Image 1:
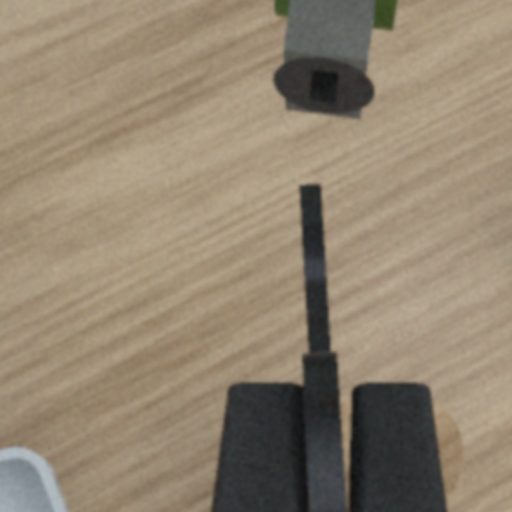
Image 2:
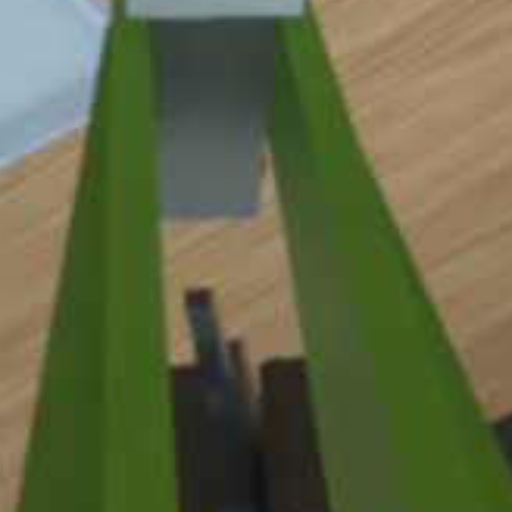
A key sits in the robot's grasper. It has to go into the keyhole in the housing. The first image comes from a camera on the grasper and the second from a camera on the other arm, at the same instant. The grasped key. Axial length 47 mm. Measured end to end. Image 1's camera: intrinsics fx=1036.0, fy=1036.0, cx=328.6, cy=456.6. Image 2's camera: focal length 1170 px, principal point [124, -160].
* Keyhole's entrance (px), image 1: [323, 86]
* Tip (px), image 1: [310, 187]
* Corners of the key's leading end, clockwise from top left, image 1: [298, 184], [321, 183], [321, 190], [299, 191]
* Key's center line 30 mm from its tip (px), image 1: [325, 447]
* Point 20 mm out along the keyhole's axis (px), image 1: [301, 244]
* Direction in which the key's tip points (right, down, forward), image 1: [-0.06, -0.98, 0.18]
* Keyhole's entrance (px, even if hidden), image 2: [196, 157]
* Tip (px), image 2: [197, 297]
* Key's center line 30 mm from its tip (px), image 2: [240, 470]
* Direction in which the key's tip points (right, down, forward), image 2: [-0.19, -0.82, -0.53]
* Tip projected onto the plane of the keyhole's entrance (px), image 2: [202, 191]
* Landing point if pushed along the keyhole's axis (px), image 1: [326, 69]

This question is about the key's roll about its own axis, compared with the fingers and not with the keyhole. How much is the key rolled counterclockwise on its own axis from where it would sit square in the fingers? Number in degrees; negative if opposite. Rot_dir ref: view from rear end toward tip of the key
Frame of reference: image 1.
1

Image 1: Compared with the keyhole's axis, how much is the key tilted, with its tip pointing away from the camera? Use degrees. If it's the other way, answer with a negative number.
1

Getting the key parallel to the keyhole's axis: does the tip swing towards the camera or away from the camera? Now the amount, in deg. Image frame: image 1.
Towards, 1°

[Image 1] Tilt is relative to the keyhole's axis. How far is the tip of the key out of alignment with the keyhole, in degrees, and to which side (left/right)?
11 degrees, left

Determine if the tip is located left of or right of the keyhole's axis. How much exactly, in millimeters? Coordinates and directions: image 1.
0 mm

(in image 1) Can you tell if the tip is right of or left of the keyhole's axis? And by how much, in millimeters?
0 mm

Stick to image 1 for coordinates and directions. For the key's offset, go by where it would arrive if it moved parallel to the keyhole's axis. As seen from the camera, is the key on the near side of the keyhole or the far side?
near

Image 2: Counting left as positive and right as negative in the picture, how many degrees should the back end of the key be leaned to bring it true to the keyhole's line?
11°

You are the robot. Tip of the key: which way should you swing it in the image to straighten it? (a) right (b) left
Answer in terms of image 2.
a
